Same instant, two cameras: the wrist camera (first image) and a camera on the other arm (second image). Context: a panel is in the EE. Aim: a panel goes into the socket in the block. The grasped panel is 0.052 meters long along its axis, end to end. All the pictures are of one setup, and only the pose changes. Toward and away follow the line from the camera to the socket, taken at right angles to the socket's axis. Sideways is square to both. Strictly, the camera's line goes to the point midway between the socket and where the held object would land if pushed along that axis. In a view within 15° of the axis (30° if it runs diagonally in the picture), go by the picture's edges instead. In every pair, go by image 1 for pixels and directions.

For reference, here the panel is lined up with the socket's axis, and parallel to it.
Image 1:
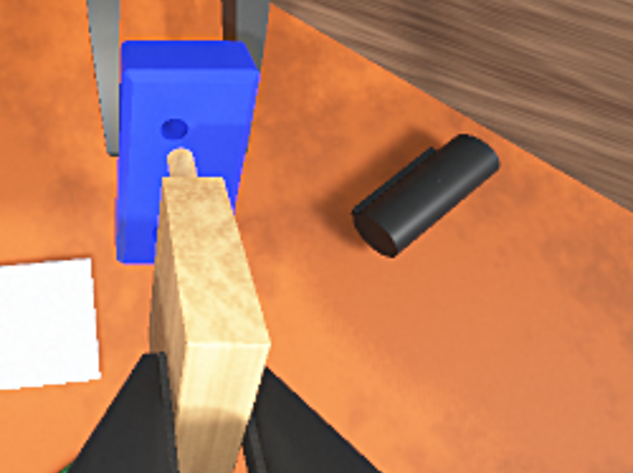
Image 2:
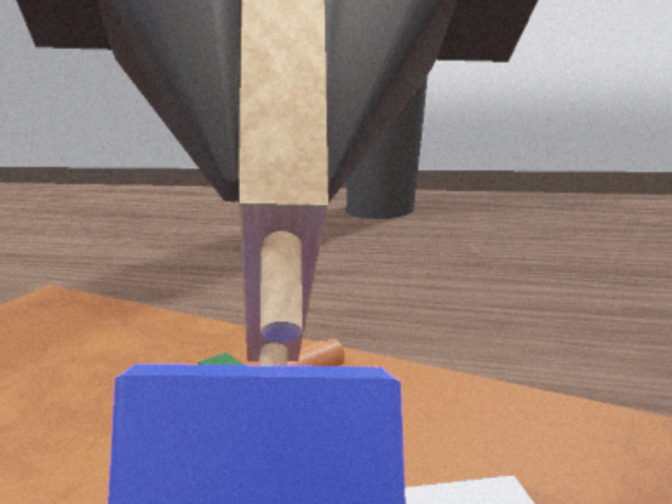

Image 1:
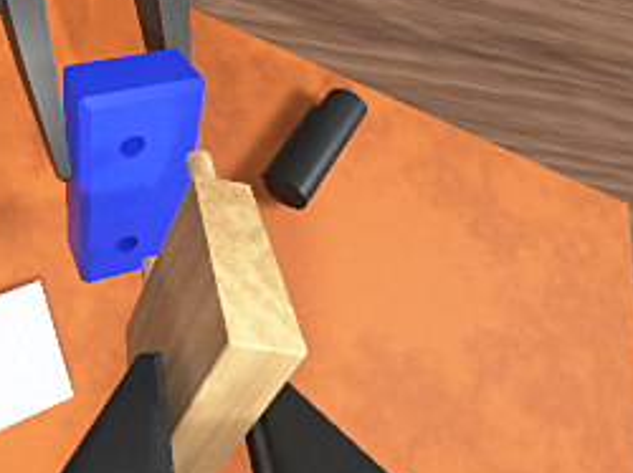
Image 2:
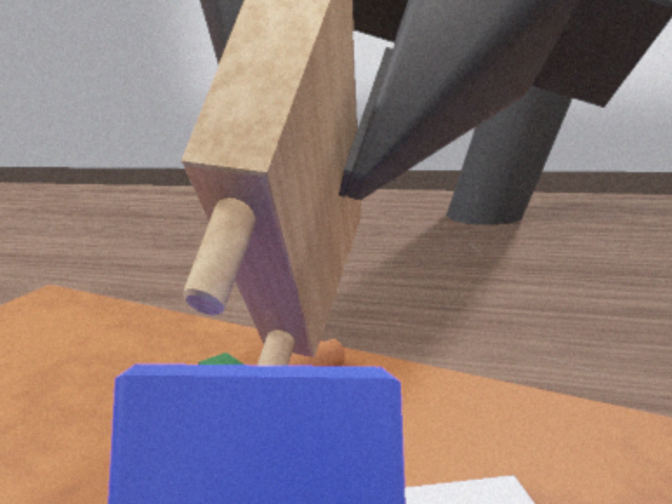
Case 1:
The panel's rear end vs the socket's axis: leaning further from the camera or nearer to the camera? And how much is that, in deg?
9° nearer
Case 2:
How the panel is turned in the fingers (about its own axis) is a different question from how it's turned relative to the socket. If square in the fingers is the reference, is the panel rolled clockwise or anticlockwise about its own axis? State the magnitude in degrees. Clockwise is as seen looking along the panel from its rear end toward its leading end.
13° clockwise
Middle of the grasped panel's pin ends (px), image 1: (173, 214)
